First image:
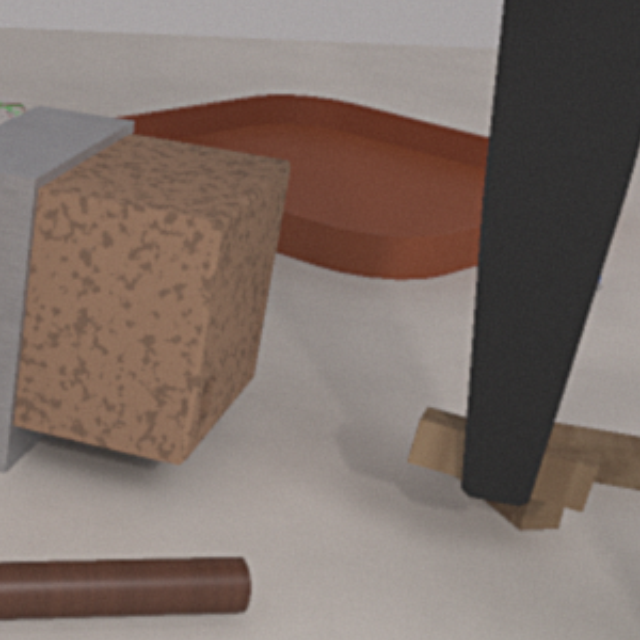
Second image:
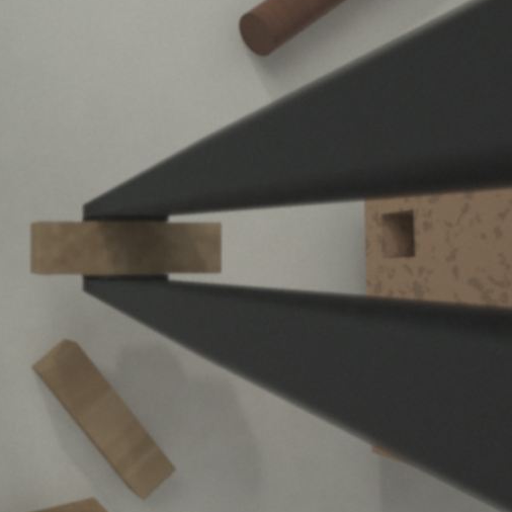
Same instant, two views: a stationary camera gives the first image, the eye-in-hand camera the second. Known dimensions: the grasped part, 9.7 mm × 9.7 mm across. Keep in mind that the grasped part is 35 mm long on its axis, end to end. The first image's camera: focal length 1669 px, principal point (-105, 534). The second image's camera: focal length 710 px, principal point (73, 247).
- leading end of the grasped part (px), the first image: (416, 434)
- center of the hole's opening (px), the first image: (206, 398)
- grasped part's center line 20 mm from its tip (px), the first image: (514, 461)
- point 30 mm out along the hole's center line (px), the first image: (344, 429)
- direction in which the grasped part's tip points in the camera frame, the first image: [-0.89, -0.30, 0.33]
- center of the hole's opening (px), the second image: (397, 234)
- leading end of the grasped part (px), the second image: (212, 247)
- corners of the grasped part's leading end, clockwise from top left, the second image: (202, 223), (222, 222), (222, 273), (202, 271)
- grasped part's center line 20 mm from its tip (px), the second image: (113, 247)
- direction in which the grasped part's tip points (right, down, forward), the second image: [0.98, 0.00, 0.20]
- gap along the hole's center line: 44.2 mm
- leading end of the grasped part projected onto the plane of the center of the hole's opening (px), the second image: (403, 247)
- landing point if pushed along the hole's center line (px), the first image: (211, 388)
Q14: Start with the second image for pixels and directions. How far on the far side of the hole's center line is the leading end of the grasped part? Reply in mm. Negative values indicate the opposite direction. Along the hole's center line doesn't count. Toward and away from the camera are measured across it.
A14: -1.7
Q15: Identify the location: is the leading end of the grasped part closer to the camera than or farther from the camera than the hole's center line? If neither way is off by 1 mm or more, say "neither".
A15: closer
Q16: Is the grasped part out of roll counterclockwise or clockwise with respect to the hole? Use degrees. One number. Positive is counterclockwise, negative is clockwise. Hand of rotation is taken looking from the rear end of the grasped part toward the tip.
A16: -3
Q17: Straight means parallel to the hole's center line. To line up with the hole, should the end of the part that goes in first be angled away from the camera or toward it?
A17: away
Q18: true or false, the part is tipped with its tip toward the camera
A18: true
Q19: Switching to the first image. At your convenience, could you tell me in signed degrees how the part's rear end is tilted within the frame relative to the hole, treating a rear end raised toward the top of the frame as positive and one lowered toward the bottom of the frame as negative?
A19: -3°
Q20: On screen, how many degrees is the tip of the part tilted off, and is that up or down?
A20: 3°, up
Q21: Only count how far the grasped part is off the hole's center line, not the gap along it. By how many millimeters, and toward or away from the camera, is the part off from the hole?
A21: 2.1 mm away from the camera.
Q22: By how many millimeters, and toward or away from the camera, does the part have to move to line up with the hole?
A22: 2.1 mm toward the camera.
